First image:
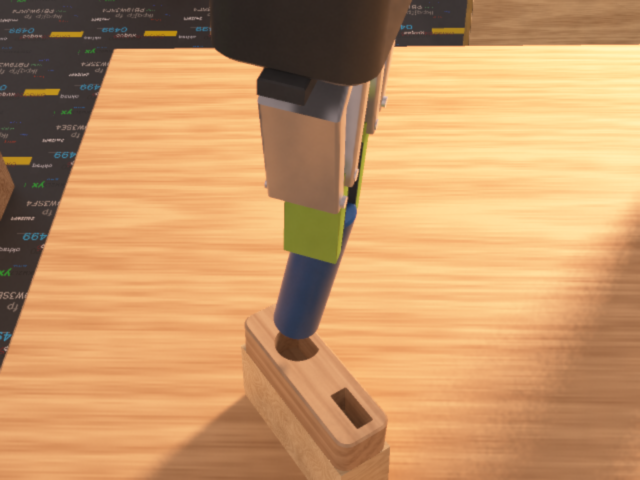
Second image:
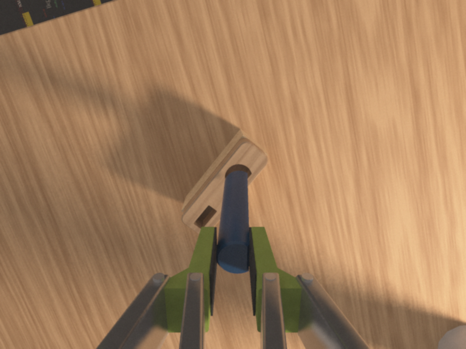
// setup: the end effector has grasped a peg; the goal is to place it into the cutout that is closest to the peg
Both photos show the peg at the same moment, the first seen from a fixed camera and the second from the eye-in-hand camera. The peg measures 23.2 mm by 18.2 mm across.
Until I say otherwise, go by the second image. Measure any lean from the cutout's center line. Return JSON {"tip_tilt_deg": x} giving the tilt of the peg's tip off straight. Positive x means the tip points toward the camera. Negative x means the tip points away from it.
{"tip_tilt_deg": 9.7}
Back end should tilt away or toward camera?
toward
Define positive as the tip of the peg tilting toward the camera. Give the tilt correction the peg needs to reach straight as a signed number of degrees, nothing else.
-9.7
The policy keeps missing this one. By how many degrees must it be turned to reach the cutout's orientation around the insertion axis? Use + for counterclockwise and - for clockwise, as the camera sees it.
-38.9°
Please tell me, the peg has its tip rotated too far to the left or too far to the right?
Too far to the right.
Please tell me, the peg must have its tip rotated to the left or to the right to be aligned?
To the left.
